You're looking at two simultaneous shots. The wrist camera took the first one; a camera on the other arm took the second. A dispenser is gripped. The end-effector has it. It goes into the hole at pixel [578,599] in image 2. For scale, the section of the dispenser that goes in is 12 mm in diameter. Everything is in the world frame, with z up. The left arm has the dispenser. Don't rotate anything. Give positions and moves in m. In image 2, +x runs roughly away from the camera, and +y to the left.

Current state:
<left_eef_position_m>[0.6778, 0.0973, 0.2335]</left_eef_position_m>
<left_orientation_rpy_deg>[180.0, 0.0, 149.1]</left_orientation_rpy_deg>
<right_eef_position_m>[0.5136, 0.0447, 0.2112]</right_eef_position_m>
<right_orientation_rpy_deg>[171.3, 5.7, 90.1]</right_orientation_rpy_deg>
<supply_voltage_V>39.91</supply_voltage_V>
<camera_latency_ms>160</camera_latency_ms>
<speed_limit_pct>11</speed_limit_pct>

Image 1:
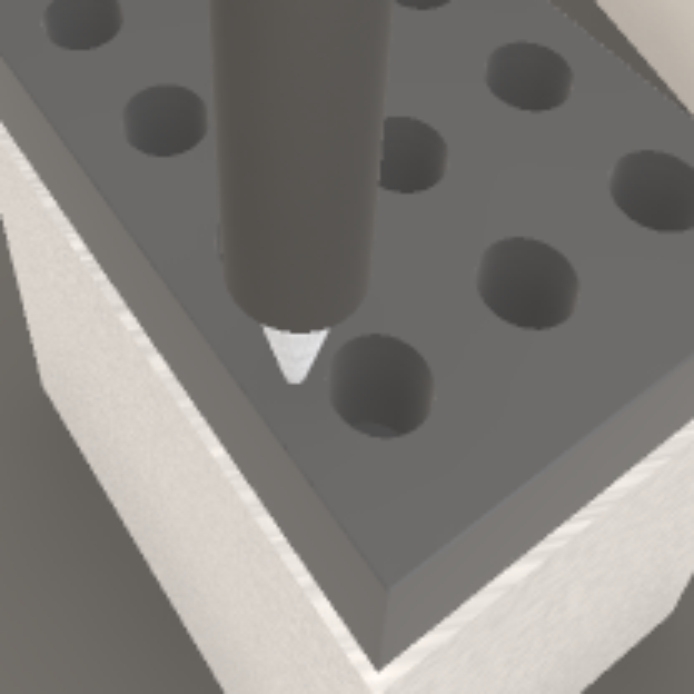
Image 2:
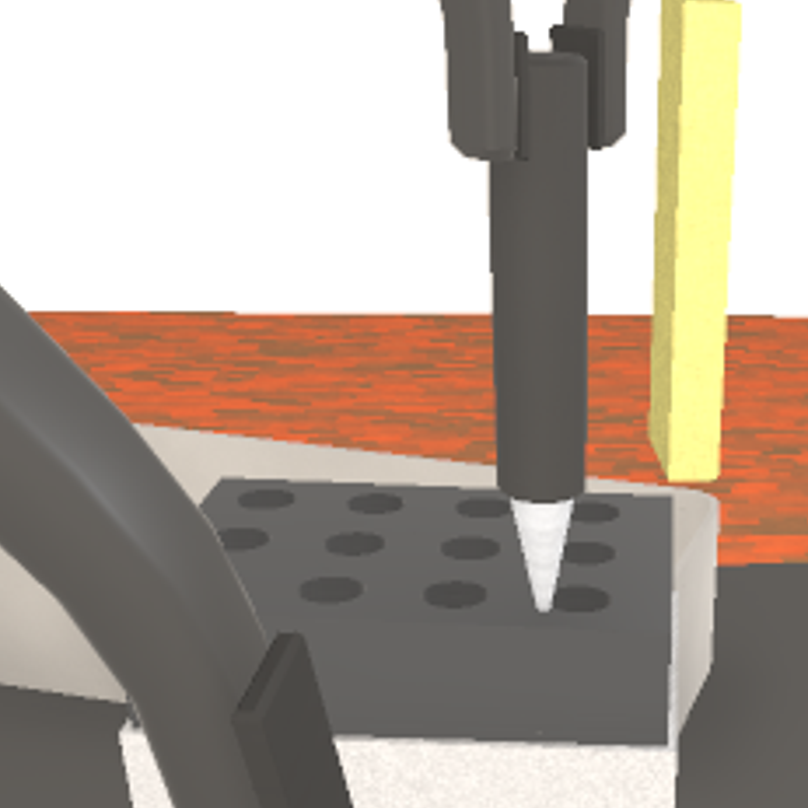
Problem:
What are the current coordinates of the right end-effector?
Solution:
[0.5136, 0.0447, 0.2112]
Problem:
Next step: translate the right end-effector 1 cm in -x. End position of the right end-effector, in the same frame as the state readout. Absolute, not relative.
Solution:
[0.5036, 0.0447, 0.2112]
